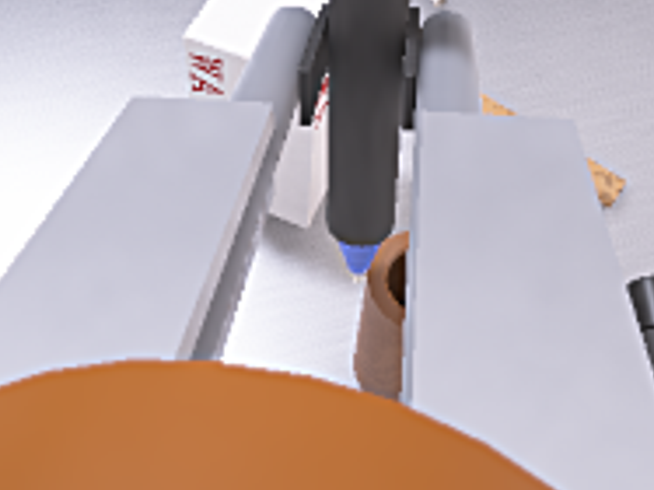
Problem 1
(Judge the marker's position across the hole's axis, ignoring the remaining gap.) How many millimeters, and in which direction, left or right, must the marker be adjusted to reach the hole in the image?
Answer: 13.7 mm, right
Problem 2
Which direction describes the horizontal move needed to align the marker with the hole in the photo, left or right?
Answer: Right
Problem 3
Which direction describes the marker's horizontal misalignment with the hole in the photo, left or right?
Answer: Left
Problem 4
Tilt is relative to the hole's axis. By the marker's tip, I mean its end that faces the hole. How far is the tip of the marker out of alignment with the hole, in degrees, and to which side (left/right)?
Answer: 5 degrees, right
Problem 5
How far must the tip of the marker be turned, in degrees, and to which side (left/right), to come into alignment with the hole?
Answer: 5 degrees, left
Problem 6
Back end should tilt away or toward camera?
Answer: toward
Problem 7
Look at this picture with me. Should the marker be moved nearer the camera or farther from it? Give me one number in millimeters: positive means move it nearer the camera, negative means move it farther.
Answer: -4.4 mm
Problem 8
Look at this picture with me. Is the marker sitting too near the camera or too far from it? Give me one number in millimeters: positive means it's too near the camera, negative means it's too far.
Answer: +4.4 mm
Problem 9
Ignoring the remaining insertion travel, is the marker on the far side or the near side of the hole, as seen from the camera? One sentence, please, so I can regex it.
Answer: It is on the near side.
